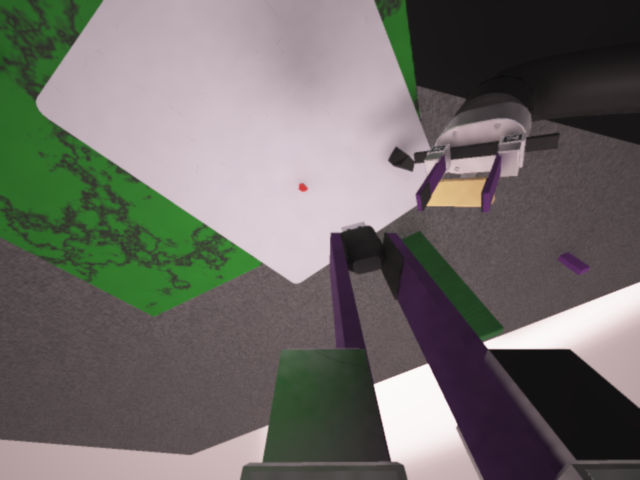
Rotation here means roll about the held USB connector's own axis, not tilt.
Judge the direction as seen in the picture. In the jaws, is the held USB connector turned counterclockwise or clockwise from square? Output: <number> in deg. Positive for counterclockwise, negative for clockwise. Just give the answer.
16

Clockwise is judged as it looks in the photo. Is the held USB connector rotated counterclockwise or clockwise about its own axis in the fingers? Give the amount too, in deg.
counterclockwise, 16 deg

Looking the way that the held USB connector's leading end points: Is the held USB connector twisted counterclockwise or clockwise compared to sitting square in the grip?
counterclockwise

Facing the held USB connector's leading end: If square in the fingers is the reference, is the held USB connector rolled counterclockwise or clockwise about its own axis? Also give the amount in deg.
clockwise, 16 deg
